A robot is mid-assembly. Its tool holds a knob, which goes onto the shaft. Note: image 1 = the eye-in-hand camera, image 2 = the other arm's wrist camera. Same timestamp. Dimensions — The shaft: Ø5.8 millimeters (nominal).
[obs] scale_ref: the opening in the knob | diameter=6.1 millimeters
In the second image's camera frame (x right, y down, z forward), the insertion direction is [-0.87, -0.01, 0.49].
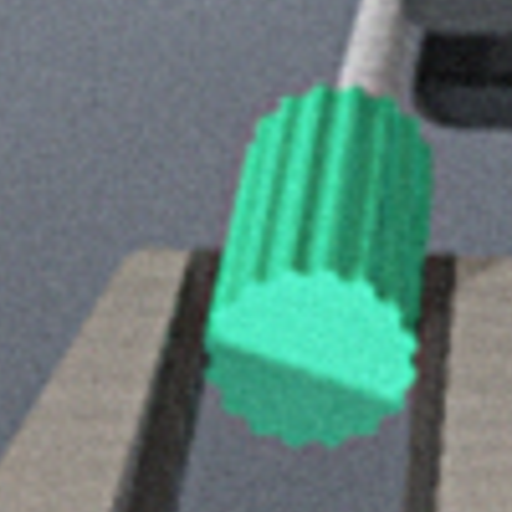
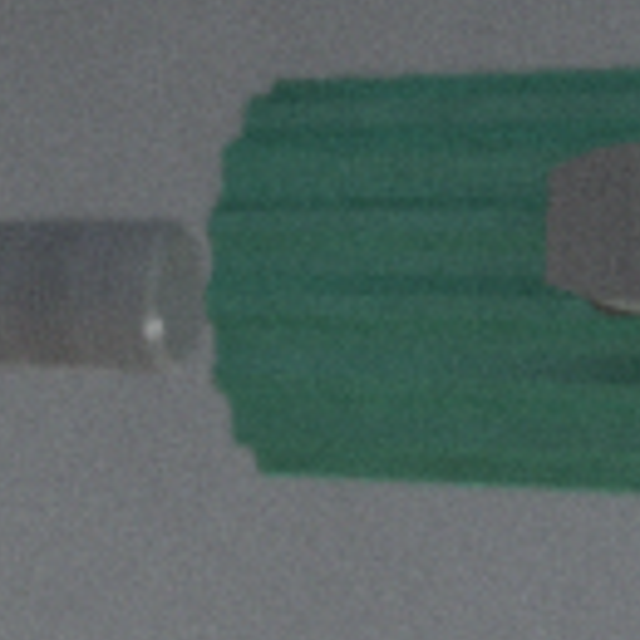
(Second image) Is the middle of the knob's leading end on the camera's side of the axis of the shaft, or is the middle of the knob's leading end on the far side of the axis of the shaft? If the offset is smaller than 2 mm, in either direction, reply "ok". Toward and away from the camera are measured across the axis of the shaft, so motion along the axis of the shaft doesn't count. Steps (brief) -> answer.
The second image: leading end at (283, 279), shaft at (183, 297)
The first image: leading end at (341, 165), shaft at (362, 133)
Let g be the gap along the axis, d the offset away from the second image's camera, and s the offset downward in the second image
s ≈ -0.7 mm
In the second image it looks 3.7 mm out along the axis: 0.94 g + 0.34 d = 3.7
In the first image it looks -1.0 mm across the axis (right is positive): -0.95 d - 0.32 s = -1.0
Solving: g = 3.5 mm, d = 1.3 mm
Answer: ok
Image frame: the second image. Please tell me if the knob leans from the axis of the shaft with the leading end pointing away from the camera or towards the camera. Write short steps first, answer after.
If it were straight, the knob would be seen about 72° from end-on
It's seen about 68° from end-on
Its back end leans 72 - 68 = 4° towards the camera, so its leading end points away from the camera
Answer: away
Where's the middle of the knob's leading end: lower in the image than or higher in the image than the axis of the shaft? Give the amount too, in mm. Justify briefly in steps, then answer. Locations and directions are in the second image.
Leading end at (283, 279), shaft at (183, 297)
Gap along the axis ≈ 3.4 mm
Pushed straight on, it lands at (195, 279)
Its miss has a component of 18.2 px up in the image
Scale that way ≈ 26.73 px/mm
Offset = 18.2 / 26.73 = 0.7 mm
Answer: higher, 0.7 mm
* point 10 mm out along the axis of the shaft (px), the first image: (344, 206)
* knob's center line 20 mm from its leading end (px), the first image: (316, 324)
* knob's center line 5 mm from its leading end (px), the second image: (415, 280)
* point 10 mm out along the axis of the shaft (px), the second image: (452, 298)
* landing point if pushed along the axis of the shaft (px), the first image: (347, 141)
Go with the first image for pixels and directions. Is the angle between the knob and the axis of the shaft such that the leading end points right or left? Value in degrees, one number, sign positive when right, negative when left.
-3
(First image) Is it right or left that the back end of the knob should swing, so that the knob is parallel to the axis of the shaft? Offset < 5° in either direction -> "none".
none
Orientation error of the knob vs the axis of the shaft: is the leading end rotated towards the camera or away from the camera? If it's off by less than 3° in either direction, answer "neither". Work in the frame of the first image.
neither
